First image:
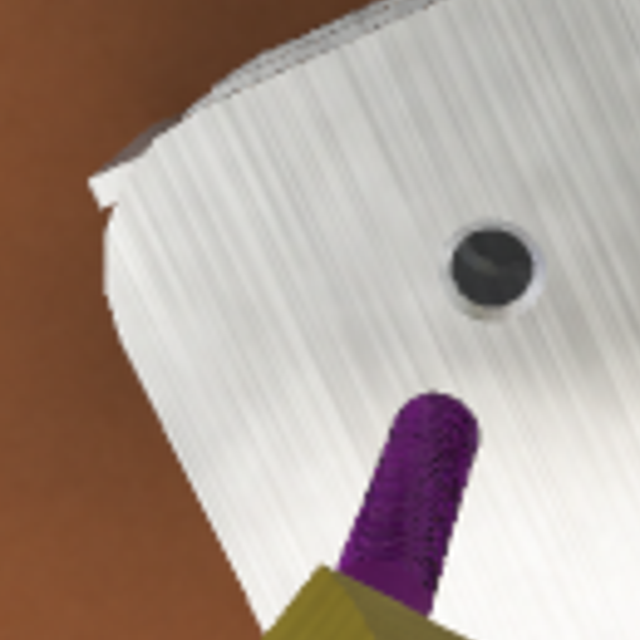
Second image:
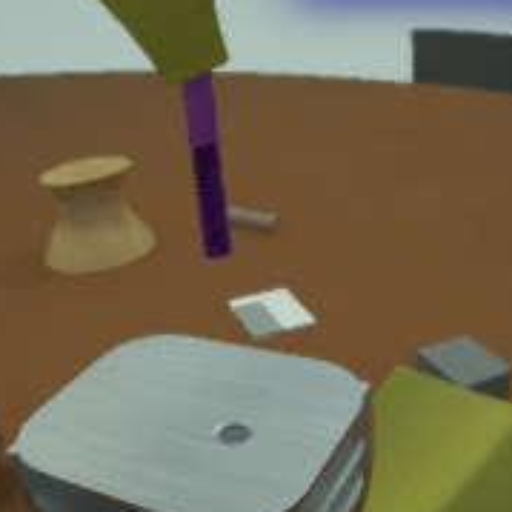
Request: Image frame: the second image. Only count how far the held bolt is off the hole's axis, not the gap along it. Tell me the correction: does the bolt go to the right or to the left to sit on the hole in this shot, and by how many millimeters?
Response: To the left, 1.5 millimeters
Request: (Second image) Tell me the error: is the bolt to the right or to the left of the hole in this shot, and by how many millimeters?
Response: To the right, 1.5 millimeters
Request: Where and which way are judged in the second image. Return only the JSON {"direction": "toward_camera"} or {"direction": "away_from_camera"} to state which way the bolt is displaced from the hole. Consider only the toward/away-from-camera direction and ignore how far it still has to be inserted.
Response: {"direction": "toward_camera"}
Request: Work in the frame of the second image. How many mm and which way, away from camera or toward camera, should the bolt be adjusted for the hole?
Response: 1.2 mm away from the camera.
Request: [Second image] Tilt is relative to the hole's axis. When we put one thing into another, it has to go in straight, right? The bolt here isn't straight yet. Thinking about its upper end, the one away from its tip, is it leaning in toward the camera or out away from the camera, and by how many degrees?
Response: Out away from the camera, 5.6 degrees.
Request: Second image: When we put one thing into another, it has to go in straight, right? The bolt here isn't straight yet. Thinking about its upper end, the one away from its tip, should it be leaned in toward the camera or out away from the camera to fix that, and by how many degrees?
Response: In toward the camera, 5.6 degrees.
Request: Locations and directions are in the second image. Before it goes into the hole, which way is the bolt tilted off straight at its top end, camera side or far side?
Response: Far side
